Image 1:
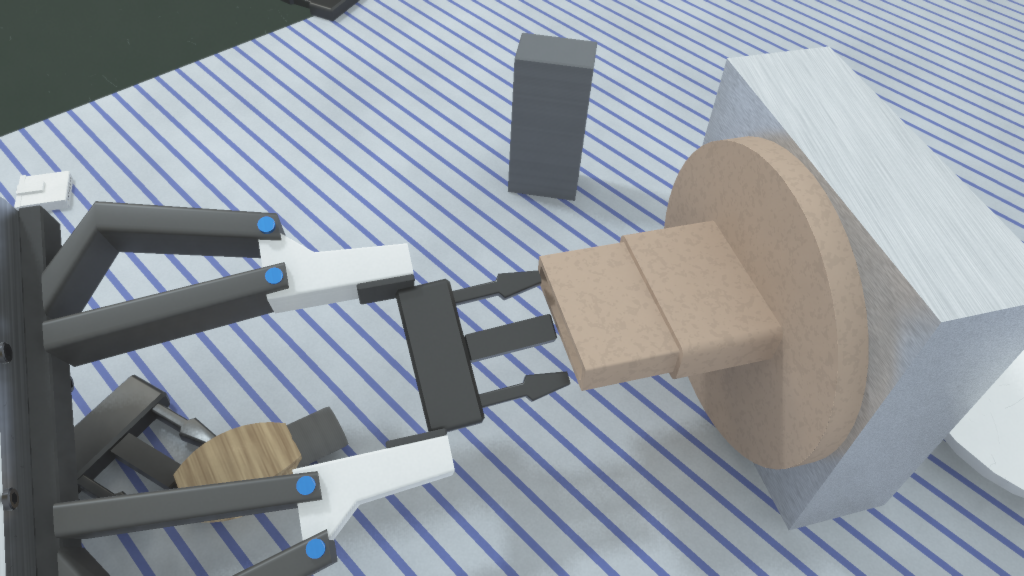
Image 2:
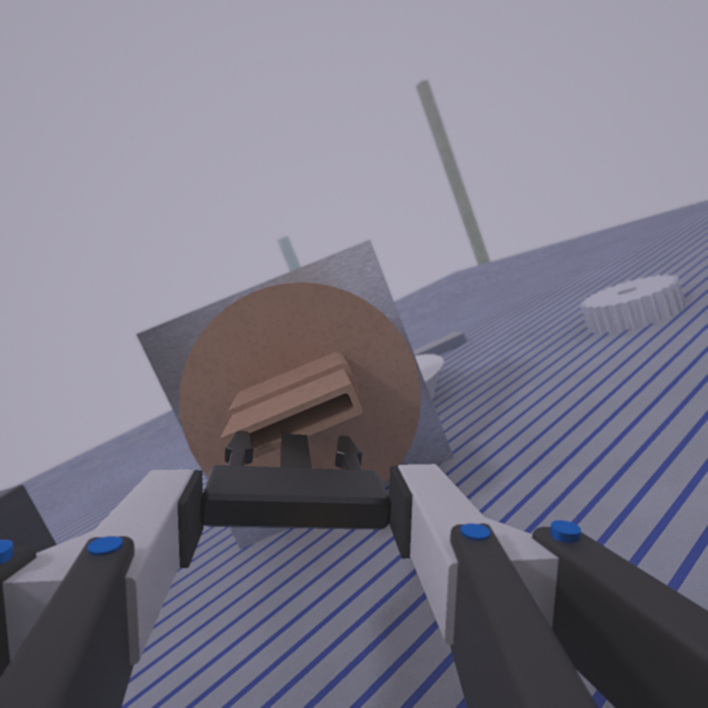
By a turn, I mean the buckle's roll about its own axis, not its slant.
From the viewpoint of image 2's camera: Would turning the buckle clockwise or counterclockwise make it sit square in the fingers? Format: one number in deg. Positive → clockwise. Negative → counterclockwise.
-5
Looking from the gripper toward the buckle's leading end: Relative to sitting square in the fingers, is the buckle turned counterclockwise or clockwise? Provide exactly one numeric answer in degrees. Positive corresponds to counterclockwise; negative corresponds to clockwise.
-5
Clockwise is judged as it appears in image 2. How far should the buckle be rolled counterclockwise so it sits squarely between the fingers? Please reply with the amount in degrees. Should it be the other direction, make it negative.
5
